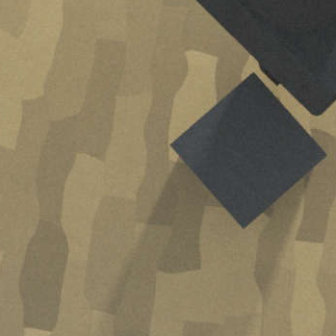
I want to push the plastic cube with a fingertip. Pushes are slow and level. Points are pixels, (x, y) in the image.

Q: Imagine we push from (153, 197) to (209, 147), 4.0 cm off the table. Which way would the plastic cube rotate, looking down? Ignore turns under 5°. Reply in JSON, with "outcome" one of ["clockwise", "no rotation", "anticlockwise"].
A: {"outcome": "clockwise"}
